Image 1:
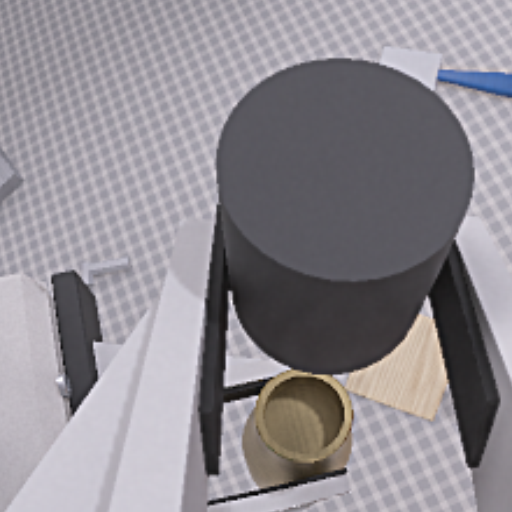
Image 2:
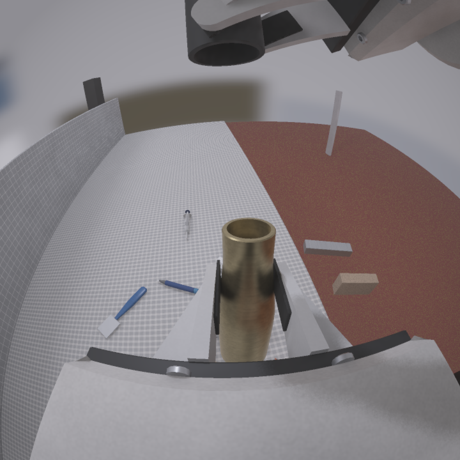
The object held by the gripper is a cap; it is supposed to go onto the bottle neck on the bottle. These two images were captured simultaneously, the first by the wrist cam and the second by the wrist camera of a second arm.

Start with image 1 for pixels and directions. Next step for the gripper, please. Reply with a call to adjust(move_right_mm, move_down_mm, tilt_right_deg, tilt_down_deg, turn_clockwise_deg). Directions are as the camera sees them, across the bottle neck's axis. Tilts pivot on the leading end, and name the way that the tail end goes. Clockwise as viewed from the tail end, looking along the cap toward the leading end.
adjust(-0.6, 6.5, 0, 3, 0)

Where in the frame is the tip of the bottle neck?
[304, 414]

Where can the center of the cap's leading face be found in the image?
[326, 284]

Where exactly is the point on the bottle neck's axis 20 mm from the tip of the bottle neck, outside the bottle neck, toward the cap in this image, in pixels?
[309, 394]

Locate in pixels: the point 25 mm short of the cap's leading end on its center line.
[343, 177]

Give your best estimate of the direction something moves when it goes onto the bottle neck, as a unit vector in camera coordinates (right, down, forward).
[-0.01, 0.54, 0.84]

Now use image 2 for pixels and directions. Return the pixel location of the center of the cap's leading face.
[226, 55]

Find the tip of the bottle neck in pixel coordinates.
[248, 227]

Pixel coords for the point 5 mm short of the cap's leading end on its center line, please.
[225, 41]

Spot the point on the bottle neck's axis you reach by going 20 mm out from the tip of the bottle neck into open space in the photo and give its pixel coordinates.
[249, 167]

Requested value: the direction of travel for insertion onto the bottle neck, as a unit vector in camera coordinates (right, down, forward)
[0.02, 0.89, 0.45]

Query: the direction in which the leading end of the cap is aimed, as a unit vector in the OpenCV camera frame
[0.08, 0.89, 0.44]

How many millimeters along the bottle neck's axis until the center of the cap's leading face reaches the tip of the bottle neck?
55 mm

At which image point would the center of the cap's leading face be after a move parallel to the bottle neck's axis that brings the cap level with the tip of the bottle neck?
[230, 225]

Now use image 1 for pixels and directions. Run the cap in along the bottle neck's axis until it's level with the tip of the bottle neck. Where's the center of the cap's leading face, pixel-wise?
[306, 380]
